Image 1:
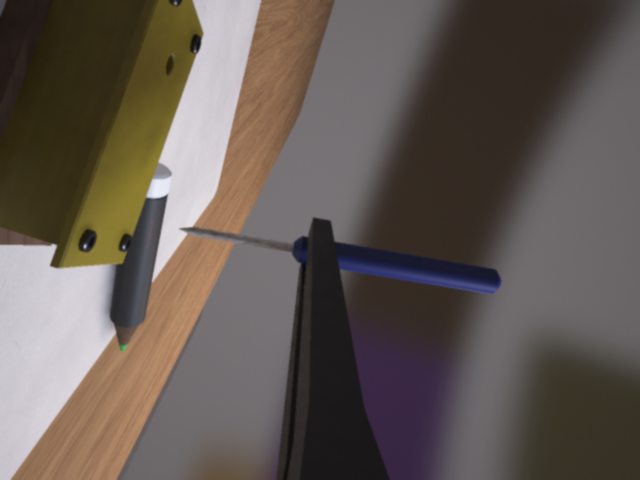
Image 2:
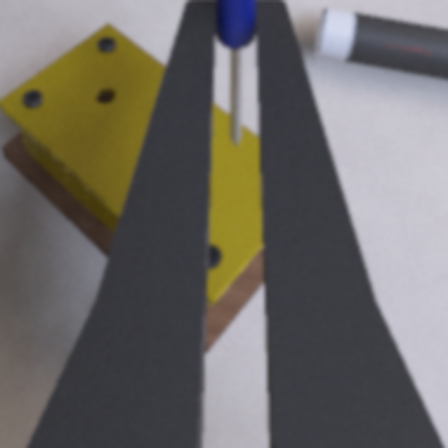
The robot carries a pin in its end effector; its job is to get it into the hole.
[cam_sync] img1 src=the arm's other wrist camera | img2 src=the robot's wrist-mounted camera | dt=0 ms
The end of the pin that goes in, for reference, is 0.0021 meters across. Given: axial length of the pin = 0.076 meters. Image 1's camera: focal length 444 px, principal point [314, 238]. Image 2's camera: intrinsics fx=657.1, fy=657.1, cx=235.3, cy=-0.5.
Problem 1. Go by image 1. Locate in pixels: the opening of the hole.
[170, 64]
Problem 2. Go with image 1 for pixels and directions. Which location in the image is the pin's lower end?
[179, 228]
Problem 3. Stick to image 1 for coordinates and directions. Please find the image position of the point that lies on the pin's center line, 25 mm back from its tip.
[291, 247]
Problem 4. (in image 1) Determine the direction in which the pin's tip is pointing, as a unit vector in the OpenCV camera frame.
[-0.98, -0.17, -0.13]
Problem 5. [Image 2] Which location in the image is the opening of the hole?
[105, 95]
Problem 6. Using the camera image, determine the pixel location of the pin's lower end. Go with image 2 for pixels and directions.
[235, 147]
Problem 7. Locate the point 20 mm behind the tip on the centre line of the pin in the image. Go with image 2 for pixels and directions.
[235, 68]
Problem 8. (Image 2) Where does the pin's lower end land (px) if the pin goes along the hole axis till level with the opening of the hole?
[230, 181]
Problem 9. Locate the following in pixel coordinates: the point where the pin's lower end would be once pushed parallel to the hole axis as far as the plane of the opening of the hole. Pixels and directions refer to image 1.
[123, 210]
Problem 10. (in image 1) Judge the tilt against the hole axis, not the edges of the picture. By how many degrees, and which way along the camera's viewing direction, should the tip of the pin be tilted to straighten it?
4° away from the camera
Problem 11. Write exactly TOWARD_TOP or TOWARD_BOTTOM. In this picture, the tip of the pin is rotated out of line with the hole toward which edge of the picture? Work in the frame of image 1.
TOWARD_BOTTOM
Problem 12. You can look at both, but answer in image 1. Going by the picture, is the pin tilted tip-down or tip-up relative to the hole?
tip-down
